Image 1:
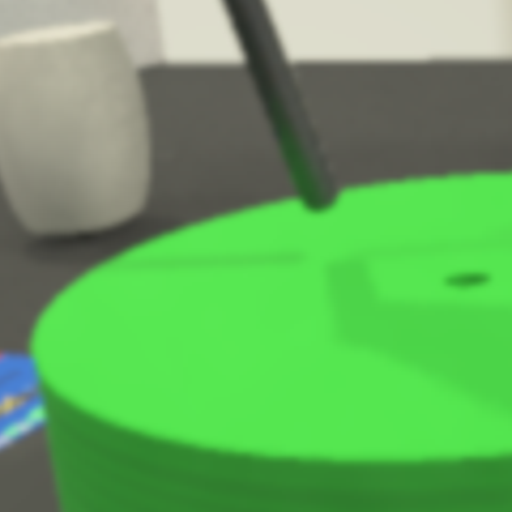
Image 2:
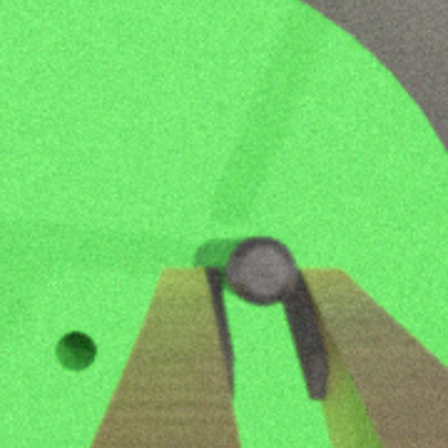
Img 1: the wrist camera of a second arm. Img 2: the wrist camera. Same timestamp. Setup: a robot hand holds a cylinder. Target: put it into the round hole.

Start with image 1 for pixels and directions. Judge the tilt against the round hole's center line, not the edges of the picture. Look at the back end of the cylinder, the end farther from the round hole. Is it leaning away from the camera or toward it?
Toward it
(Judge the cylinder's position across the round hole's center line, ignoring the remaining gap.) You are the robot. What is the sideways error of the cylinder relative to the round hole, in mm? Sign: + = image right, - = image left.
-23 mm
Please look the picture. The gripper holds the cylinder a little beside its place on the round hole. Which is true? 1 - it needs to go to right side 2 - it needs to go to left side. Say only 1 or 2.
1
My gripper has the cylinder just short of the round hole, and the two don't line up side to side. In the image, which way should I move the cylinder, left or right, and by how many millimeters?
Right, 23 mm
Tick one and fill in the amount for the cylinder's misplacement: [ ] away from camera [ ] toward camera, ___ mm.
Away from camera, 20 mm
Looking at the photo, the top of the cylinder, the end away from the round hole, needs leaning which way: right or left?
right
